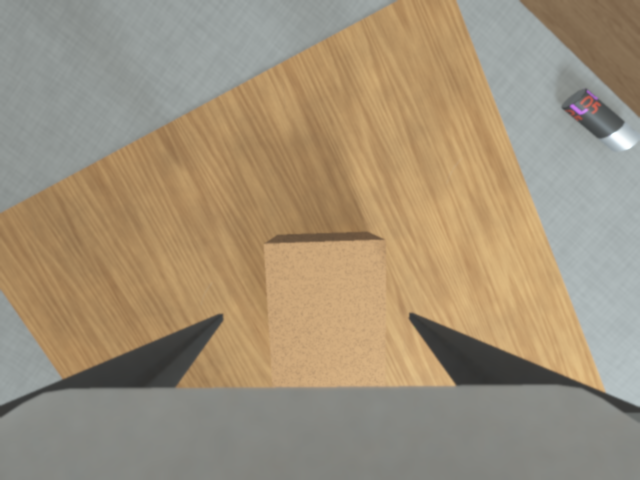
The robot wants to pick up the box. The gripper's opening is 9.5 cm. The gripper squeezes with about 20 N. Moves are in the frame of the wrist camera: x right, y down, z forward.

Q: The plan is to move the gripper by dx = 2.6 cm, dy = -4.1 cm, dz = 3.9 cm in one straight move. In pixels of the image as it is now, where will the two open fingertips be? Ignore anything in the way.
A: (285, 237) and (427, 237)

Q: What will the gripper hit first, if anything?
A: The box

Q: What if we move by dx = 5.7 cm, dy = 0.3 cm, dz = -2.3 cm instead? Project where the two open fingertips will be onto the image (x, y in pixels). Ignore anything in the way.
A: (338, 341) and (562, 339)

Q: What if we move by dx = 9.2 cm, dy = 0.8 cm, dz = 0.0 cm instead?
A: (404, 332) and (587, 331)

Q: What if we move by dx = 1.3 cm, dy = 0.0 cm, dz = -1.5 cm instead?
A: (240, 326) and (449, 325)

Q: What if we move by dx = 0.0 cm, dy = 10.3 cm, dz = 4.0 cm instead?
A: (246, 451) and (387, 449)

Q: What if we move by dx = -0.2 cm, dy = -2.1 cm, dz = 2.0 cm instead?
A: (234, 271) and (394, 271)

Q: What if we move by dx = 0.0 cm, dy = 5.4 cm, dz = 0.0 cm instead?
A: (223, 423) and (408, 421)
